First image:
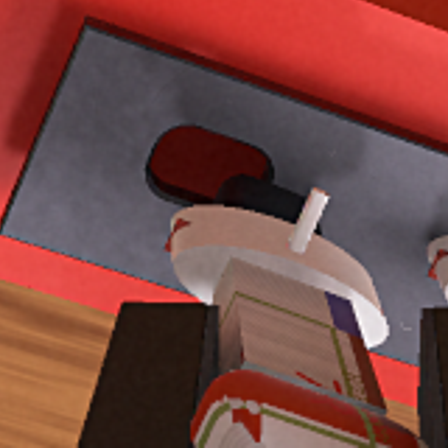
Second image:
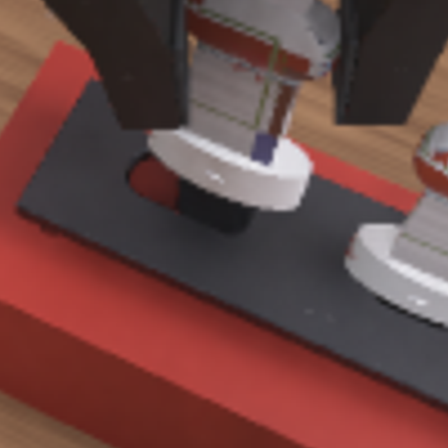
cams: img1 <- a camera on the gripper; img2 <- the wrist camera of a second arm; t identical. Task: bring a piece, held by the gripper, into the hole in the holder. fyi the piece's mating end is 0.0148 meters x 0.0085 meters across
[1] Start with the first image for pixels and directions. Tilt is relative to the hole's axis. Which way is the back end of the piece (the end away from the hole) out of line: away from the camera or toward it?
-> Toward it
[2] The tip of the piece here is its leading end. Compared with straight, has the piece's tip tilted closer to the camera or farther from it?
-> Farther from the camera.
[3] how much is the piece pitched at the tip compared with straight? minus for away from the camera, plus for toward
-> -2.6°
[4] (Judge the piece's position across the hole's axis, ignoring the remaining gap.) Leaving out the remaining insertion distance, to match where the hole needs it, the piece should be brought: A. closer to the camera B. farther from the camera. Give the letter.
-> A
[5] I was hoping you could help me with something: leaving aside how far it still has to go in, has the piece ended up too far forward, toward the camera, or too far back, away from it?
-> back
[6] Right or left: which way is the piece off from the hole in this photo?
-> It's off to the right.
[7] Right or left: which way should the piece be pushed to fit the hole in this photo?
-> It should be pushed to the left.
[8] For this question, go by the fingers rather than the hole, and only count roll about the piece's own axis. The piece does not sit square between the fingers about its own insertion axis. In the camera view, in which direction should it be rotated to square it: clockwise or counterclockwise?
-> Counterclockwise
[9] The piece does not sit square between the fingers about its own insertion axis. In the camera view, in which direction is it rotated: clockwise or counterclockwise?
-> Clockwise
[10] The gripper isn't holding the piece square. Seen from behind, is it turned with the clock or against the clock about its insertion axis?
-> It's turned with the clock.
